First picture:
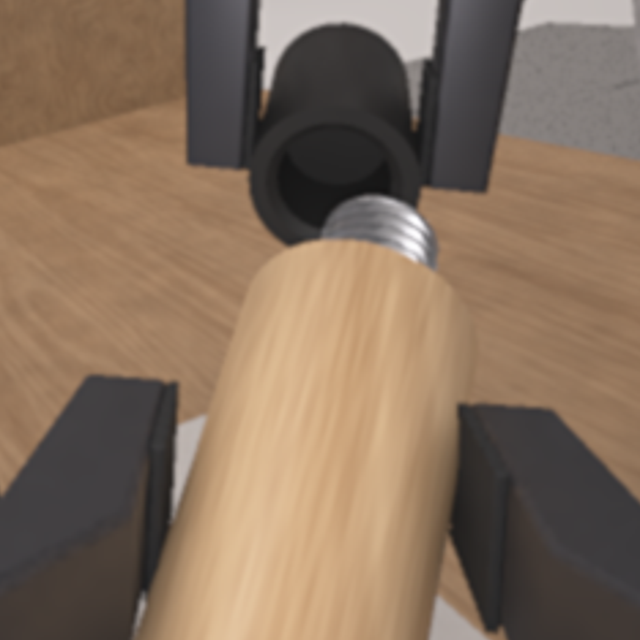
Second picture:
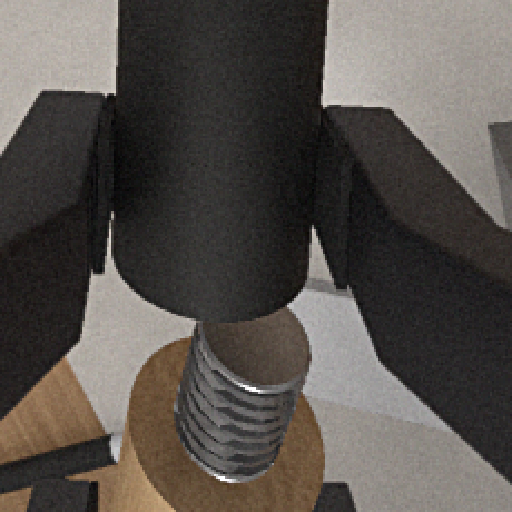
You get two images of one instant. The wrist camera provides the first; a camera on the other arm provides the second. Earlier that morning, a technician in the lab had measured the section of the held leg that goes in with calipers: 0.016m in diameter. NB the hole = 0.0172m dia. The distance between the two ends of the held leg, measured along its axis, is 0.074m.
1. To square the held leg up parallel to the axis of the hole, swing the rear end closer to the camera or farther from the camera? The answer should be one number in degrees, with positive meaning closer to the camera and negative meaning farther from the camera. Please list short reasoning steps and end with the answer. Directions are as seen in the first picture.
Leading end at [380, 240]
50 mm back along its center line: [301, 555]
If it were straight, that would be at [389, 503]
The difference has a component of 70.7 px farther from the camera
At about 8.49 px/mm, that's 70.7 / 8.49 = 8.3 mm
Its rear end leans asin(8.3 / 50) = 10° that way, so its leading end points closer to the camera
Answer: +10
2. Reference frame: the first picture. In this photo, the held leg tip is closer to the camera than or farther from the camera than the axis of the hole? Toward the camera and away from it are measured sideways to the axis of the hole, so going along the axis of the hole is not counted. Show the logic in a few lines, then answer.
The first picture: leading end at [380, 240], hole at [333, 185]
The second picture: leading end at [255, 333], hole at [208, 250]
Let g be the gap along the axis, d the offset away from the first picture's camera, and s the offset to the right in the first picture
s ≈ 6.8 mm
In the first picture it looks 7.1 mm out along the axis: 0.43 g + 0.9 d - 0.05 s = 7.1
In the second picture it looks 9.4 mm out along the axis: 0.81 g - 0.58 d - 0.01 s = 9.4
Solving: g = 13.1 mm, d = 2.0 mm
Answer: Farther
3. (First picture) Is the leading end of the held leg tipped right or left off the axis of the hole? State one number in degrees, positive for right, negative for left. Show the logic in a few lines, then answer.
Leading end at [380, 240]
50 mm back along its center line: [301, 555]
If it were straight, that would be at [389, 503]
The difference has a component of 87.9 px left
At about 10.85 px/mm, that's 87.9 / 10.85 = 8.1 mm
Its rear end leans asin(8.1 / 50) = 9° that way, so its leading end points right
Answer: +9
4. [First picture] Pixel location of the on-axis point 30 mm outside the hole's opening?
[326, 290]
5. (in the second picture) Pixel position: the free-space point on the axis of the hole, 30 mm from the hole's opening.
[198, 446]
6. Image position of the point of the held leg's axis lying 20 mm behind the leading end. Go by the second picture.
[223, 432]
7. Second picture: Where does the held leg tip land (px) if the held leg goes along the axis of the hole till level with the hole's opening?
[260, 246]
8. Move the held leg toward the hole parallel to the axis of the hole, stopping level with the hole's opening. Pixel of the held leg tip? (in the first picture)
[379, 198]
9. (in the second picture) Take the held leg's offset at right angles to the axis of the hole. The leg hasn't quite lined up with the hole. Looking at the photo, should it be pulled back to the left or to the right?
It should be pulled back to the left.
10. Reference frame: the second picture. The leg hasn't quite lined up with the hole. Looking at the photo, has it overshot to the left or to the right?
It has overshot to the right.
